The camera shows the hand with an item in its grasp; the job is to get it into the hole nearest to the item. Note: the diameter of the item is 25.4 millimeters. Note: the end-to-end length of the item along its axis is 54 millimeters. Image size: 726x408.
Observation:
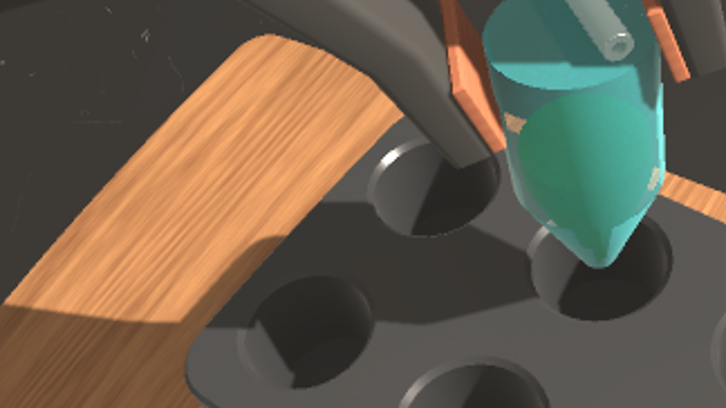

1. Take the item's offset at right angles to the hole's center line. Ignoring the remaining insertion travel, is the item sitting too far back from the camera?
No.
